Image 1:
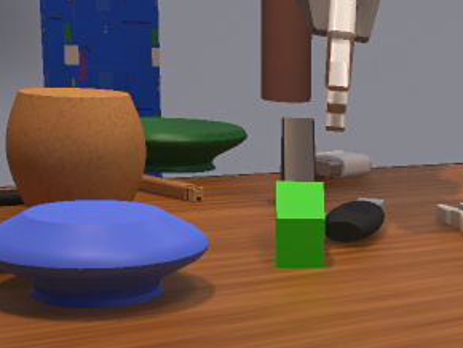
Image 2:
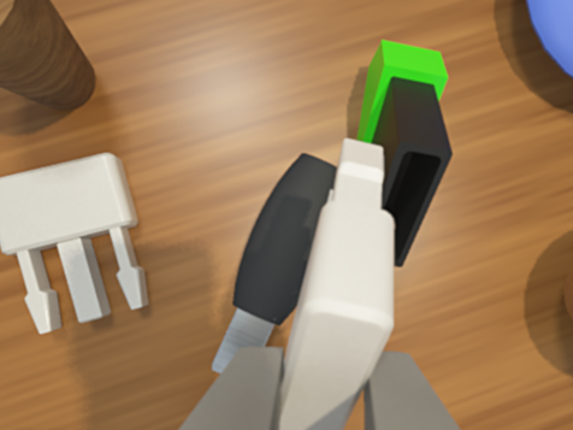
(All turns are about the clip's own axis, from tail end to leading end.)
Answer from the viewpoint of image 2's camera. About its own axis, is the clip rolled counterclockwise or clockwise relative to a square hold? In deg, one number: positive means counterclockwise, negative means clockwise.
-10
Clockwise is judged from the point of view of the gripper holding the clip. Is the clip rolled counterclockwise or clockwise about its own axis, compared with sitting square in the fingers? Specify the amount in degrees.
10 degrees clockwise
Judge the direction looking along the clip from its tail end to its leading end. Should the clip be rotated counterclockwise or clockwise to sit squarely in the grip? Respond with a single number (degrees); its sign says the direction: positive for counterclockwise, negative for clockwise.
10
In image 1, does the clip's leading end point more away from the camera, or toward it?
Toward
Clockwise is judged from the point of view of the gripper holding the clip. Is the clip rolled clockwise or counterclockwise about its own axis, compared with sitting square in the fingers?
Clockwise
